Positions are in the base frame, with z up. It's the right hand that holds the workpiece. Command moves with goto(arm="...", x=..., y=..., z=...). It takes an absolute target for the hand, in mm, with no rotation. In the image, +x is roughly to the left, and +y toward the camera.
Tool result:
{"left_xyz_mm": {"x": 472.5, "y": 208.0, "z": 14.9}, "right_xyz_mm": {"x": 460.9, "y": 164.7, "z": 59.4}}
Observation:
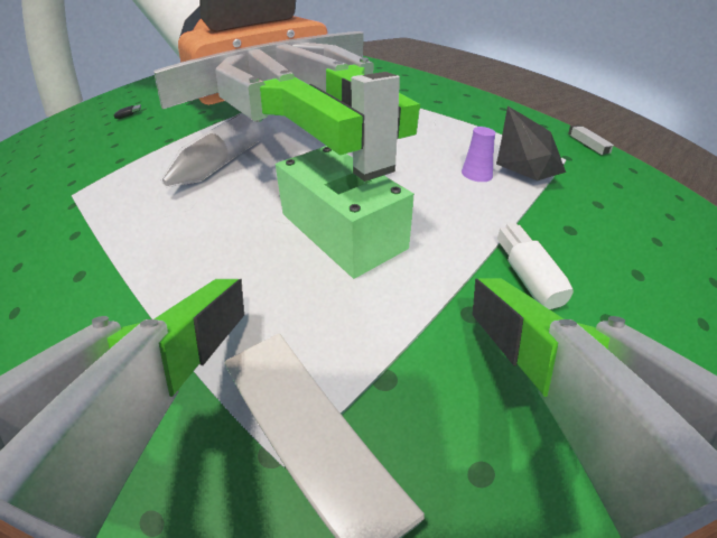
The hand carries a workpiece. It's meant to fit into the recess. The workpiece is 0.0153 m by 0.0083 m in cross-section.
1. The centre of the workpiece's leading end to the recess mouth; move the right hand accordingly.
goto(arm="right", x=471.6, y=158.9, z=52.0)
